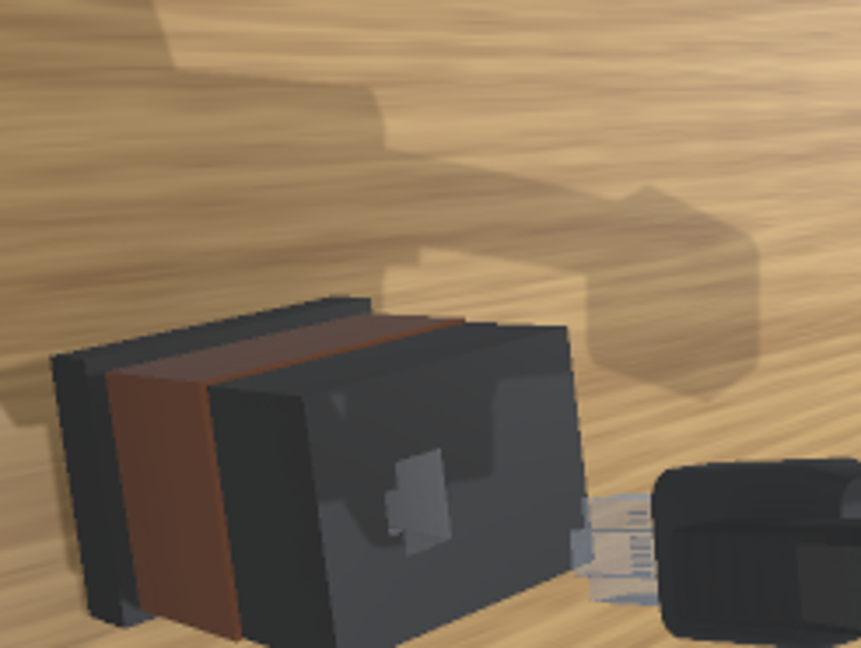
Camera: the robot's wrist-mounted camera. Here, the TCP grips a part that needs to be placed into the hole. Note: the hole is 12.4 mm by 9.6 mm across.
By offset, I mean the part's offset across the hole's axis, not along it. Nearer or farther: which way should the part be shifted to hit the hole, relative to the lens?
Nearer
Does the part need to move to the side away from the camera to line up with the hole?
No
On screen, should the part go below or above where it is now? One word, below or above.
above
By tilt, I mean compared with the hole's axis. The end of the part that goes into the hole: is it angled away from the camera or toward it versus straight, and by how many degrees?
Away from the camera, 5°
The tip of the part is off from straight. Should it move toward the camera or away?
toward
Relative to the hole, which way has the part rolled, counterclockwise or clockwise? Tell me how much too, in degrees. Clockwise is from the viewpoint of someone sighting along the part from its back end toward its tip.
9° clockwise
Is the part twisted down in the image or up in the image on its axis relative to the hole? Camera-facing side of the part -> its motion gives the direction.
up
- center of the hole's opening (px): (423, 501)
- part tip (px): (606, 546)
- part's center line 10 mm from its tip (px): (664, 548)
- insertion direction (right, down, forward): [-0.74, 0.01, 0.68]
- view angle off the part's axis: 41°
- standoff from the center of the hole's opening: 32.0 mm
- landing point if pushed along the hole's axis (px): (436, 514)
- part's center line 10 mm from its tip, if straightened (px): (668, 558)
